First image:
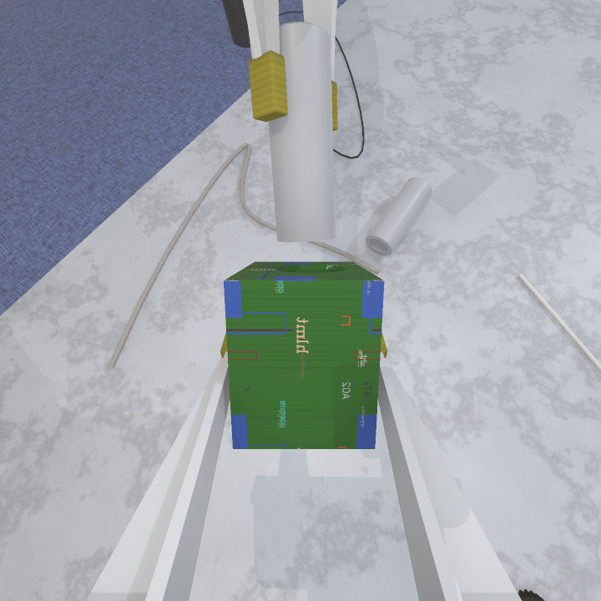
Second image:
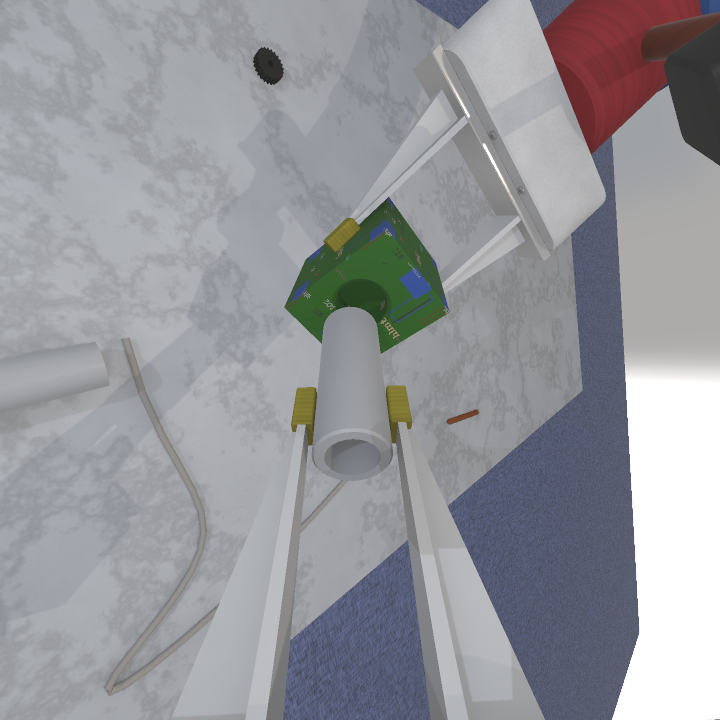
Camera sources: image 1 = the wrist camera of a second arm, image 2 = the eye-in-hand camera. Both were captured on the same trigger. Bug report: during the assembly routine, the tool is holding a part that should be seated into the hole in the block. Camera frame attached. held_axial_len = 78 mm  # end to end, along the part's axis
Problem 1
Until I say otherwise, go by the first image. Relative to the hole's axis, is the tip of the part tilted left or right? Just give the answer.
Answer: Right

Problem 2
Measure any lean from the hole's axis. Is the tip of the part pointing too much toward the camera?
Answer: No

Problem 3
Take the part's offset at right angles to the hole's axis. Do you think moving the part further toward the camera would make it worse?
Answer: No

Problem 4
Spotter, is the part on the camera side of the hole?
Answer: No

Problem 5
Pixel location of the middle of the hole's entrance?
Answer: (310, 268)

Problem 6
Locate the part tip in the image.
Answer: (306, 238)

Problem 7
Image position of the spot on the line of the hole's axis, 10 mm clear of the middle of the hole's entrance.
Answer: (311, 245)

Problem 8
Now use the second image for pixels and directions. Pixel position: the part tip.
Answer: (350, 330)

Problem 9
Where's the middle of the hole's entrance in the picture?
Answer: (361, 306)

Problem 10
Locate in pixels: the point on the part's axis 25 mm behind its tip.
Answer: (350, 361)

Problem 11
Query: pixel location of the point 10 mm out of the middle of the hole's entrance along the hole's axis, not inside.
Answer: (360, 316)

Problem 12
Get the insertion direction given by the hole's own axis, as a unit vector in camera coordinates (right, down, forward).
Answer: [0.05, -0.60, 0.80]

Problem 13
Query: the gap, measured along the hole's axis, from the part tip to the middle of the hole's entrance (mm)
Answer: 12.9

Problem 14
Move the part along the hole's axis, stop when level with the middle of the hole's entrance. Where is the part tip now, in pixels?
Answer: (352, 317)

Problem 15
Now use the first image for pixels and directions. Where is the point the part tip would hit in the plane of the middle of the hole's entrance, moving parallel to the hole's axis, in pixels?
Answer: (306, 266)

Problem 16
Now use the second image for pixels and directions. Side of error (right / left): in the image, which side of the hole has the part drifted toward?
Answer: Left

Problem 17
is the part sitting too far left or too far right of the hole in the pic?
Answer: too far left
